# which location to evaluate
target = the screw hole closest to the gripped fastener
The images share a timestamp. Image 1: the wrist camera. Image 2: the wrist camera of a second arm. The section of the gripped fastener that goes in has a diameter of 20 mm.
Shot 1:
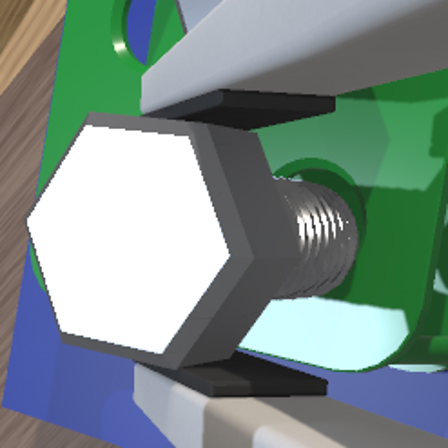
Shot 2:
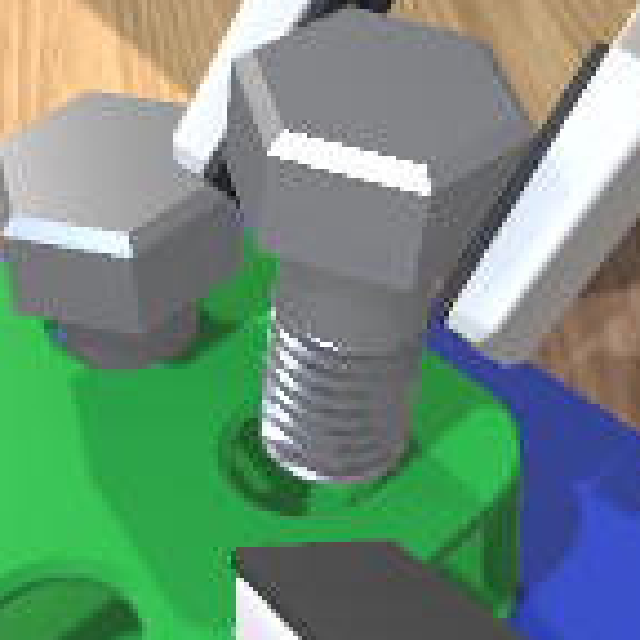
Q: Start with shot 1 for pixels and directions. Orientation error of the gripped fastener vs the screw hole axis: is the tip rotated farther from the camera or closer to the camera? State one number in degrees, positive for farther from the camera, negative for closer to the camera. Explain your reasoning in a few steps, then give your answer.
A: If it were straight, the gripped fastener would be seen about 32° from end-on
It's seen about 25° from end-on
Its back end leans 32 - 25 = 7° closer to the camera, so its tip points farther from the camera
Final answer: 7
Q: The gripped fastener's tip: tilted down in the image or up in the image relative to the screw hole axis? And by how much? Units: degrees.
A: 4 degrees up
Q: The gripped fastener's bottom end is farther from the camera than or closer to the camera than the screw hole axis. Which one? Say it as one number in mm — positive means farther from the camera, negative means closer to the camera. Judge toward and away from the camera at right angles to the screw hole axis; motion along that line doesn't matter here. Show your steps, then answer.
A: Shot 1: tip at [306, 239], screw hole at [305, 225]
Shot 2: tip at [330, 433], screw hole at [307, 446]
Let g be the gap along the axis, d the offset away from shot 1's camera, and s the offset downward in shot 1
s ≈ 2.2 mm
In shot 1 it looks -0.6 mm out along the axis: 0.53 g + 0.85 d - 0.01 s = -0.6
In shot 2 it looks 1.4 mm out along the axis: 0.67 g - 0.48 d - 0.56 s = 1.4
Solving: g = 2.4 mm, d = -2.2 mm
Final answer: -2.2
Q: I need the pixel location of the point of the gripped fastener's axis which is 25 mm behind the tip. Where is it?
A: [237, 238]
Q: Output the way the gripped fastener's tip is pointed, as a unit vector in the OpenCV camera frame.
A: [0.52, 0.00, 0.85]
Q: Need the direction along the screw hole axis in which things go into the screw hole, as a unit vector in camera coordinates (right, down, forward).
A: [0.61, 0.09, 0.79]
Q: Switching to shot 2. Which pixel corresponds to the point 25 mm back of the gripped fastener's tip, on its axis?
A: [353, 287]
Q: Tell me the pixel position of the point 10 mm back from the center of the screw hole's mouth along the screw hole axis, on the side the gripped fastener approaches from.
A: [304, 392]
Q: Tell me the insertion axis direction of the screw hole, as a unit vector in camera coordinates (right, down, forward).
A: [0.03, 0.80, 0.60]
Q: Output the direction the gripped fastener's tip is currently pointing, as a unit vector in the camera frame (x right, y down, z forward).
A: [-0.10, 0.82, 0.57]
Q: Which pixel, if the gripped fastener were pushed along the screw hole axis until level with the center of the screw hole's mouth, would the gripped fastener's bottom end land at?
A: [331, 446]
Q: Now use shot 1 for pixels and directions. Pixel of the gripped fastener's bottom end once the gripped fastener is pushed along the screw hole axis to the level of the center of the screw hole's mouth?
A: [314, 240]
